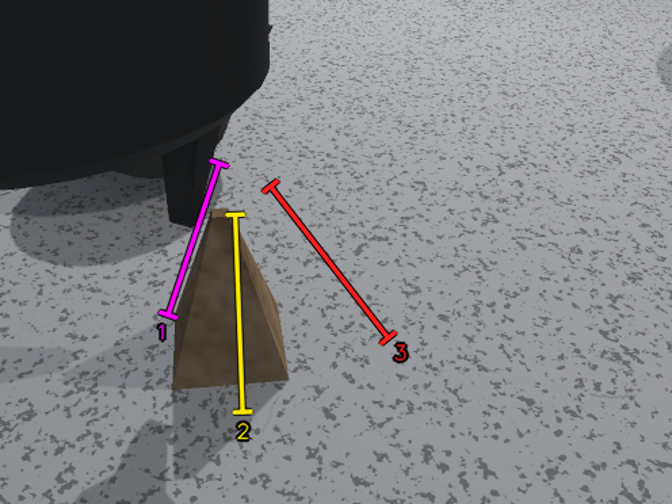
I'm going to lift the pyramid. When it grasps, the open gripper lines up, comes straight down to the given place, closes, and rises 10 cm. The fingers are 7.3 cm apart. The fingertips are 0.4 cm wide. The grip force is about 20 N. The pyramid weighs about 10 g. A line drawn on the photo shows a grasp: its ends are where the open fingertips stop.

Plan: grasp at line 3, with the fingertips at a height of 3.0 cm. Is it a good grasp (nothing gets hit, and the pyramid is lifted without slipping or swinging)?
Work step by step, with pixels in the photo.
Open fingertips: [270, 186] and [388, 337]
Way in: clear.
Between the pads: nothing. They close 1.5 cm to the side of it.
Answer: No
